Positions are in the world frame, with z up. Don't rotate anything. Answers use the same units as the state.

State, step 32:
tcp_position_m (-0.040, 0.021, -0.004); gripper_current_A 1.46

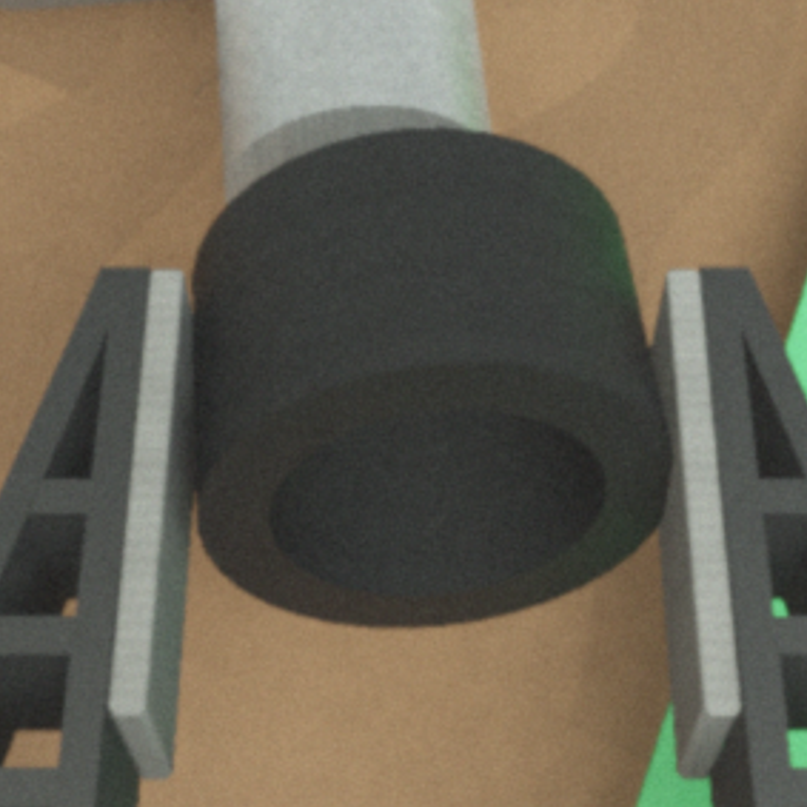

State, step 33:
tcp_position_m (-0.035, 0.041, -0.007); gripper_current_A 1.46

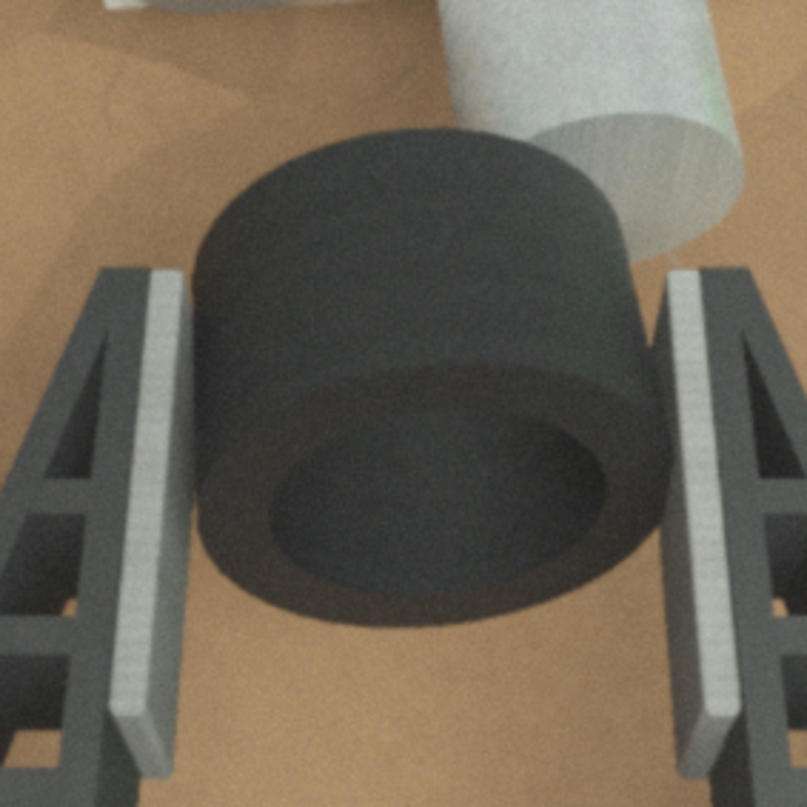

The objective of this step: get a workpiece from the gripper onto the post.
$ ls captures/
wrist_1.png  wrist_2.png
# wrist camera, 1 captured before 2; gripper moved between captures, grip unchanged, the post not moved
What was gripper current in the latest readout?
1.46 A
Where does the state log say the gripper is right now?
(-0.035, 0.041, -0.007)
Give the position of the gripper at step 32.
(-0.040, 0.021, -0.004)
